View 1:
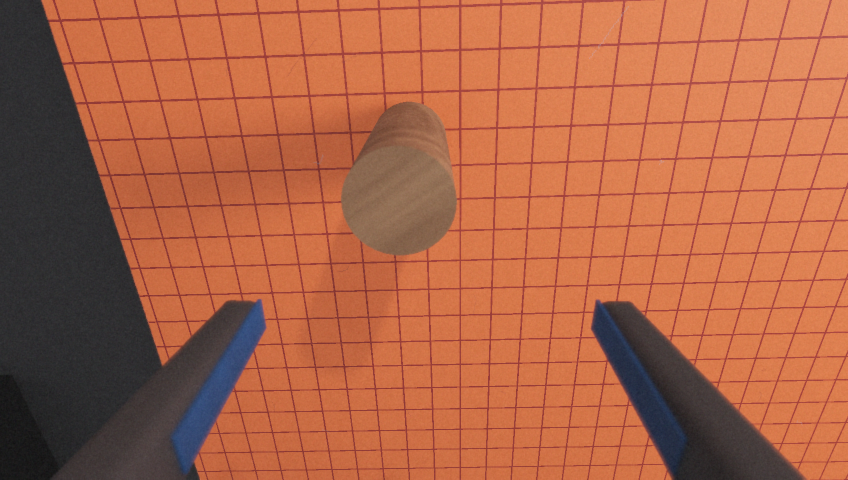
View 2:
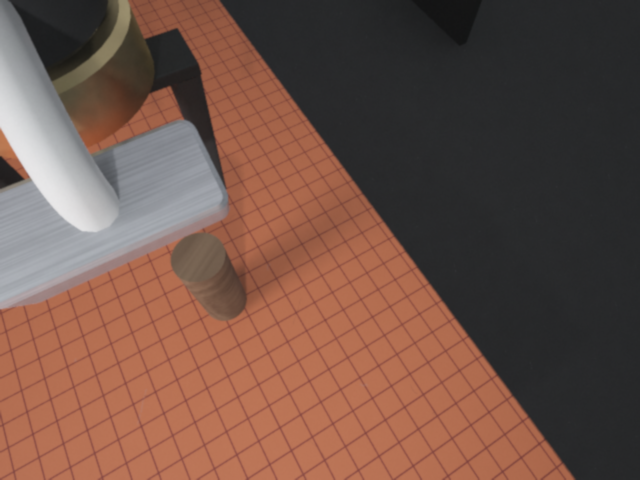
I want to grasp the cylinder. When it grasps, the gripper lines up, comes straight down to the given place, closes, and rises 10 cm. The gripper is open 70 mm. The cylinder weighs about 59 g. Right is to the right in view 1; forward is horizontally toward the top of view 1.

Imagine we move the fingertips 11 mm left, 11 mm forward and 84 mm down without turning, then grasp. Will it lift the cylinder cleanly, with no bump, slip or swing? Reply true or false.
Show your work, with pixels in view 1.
Open fingertips: (302, 160) and (493, 160)
Their height above the table: 65 mm
Way in: clear.
The fingers overlap it by 29 mm from their tips.
Width at the pads: 36 mm
Once gripped, the pads press on it about 10° from head-on.
Weight: about 59 g
Center of mass: (405, 164), 6 mm horizontally from the middle of where it's gripped
The pads can hold that.
Answer: true

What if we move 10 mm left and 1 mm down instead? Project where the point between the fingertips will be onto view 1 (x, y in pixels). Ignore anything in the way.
(381, 311)

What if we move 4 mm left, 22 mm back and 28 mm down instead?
(414, 322)

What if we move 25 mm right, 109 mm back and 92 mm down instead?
(478, 397)
